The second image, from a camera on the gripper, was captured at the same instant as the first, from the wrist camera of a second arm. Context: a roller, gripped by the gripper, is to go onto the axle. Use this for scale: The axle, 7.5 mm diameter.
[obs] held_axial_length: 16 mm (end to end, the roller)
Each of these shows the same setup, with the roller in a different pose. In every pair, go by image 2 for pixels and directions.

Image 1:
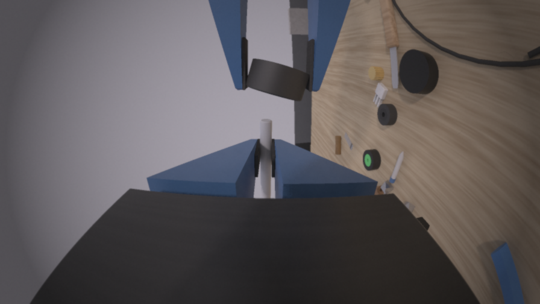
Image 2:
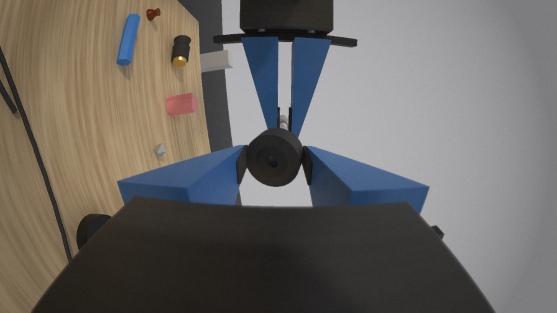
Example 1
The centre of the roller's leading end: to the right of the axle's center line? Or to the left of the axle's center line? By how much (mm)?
Left, 4.3 mm

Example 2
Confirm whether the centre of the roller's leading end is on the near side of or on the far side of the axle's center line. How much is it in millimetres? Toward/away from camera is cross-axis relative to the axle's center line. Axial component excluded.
Far side, 1.5 mm

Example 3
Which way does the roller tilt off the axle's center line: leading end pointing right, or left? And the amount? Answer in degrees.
Right, 15°

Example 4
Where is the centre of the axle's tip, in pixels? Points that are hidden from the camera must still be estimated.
(284, 143)

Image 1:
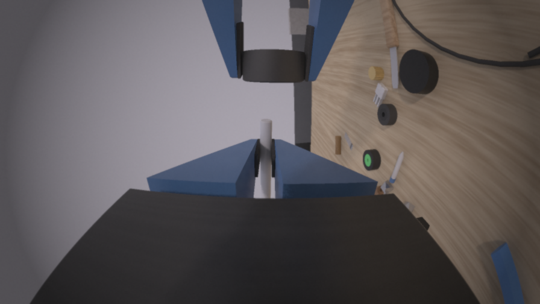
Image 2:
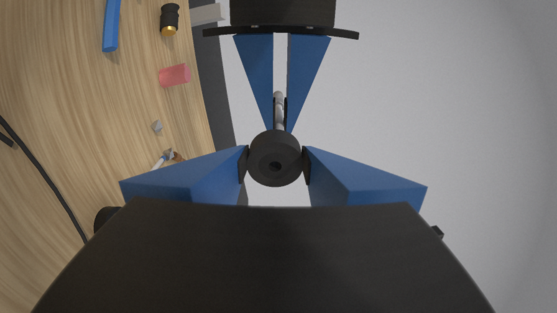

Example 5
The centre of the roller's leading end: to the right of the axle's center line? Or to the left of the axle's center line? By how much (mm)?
Left, 3.8 mm

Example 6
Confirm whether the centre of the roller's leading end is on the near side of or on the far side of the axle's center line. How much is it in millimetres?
Near side, 2.6 mm

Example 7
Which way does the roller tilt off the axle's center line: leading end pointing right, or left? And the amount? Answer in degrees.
0°

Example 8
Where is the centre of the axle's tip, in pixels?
(280, 136)

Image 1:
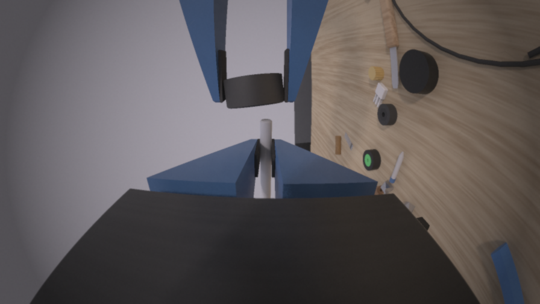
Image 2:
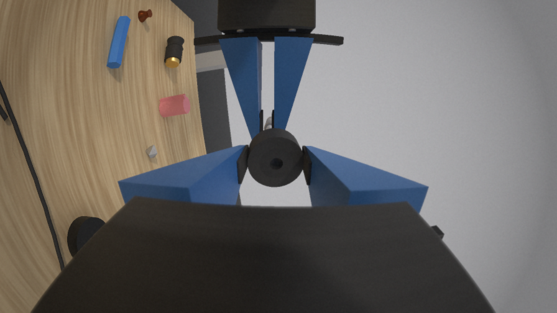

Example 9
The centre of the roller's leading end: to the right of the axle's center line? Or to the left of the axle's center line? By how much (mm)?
Right, 6.0 mm

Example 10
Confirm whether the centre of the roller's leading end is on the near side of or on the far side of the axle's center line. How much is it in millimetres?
Near side, 1.0 mm

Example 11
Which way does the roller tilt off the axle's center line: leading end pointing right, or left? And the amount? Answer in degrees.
Left, 8°

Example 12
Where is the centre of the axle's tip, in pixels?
(265, 147)
